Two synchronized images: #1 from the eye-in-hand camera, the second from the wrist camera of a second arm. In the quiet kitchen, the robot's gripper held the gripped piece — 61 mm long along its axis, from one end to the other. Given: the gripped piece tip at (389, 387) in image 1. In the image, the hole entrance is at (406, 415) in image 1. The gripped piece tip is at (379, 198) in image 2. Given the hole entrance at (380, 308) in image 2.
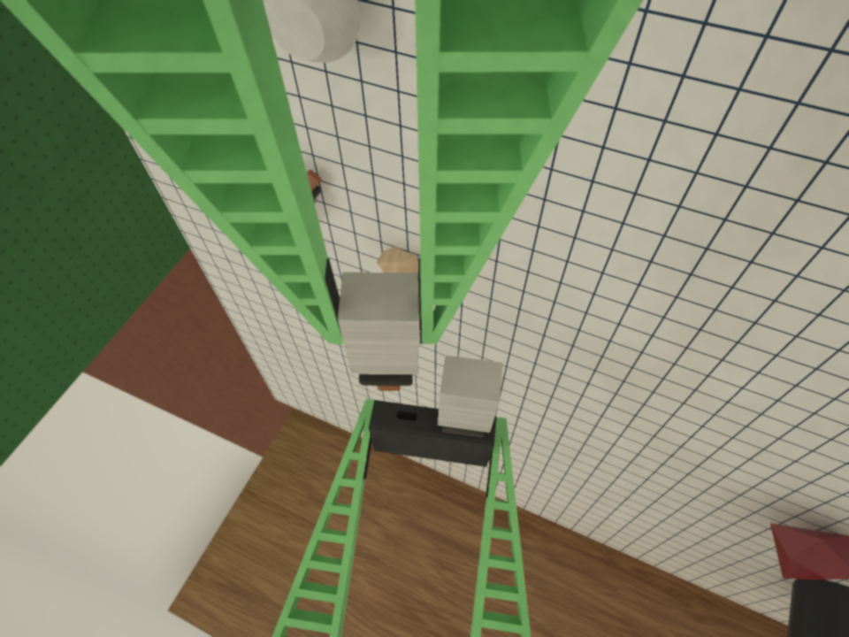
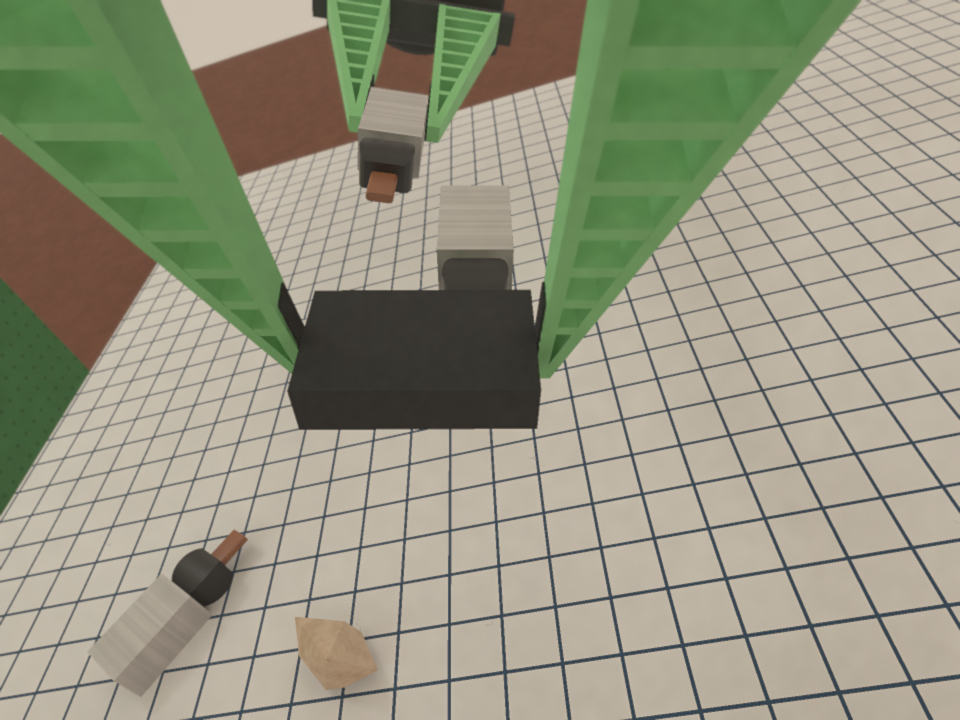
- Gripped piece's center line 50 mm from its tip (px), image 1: (381, 317)
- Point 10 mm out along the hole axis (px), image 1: (406, 407)
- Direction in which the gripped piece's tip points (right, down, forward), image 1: [-0.01, 0.50, 0.87]
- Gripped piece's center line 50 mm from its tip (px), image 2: (395, 124)
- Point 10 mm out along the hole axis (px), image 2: (384, 284)
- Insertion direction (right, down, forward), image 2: [0.01, 0.71, -0.71]
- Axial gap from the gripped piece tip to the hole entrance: 44.4 mm
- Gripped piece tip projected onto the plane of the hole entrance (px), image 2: (361, 290)
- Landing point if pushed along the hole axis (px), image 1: (394, 427)
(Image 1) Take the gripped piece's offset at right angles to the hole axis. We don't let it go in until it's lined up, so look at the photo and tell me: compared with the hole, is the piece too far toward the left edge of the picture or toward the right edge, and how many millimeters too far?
Toward the left edge, 5.7 mm
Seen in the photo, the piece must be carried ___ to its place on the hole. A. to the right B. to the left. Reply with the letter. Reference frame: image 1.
A
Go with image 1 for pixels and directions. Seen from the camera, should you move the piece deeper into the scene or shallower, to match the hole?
Deeper
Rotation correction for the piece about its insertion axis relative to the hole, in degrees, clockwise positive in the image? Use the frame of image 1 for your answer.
+8
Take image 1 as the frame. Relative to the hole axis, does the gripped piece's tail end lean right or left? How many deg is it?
Right, 1°
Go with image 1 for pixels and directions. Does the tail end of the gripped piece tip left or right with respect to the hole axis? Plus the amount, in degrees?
Right, 1°
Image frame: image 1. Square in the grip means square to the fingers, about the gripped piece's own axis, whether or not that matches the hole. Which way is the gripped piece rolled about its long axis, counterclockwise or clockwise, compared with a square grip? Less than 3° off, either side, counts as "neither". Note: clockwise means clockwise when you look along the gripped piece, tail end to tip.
neither
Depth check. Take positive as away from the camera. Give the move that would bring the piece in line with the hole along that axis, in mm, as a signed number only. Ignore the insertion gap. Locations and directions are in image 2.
+4.7
